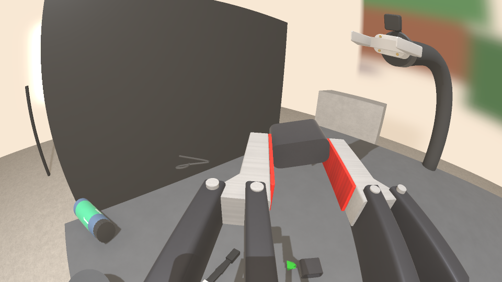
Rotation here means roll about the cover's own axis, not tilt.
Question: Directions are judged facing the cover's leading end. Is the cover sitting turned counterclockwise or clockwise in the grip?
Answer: clockwise
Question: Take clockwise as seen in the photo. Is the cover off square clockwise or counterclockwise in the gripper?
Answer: counterclockwise
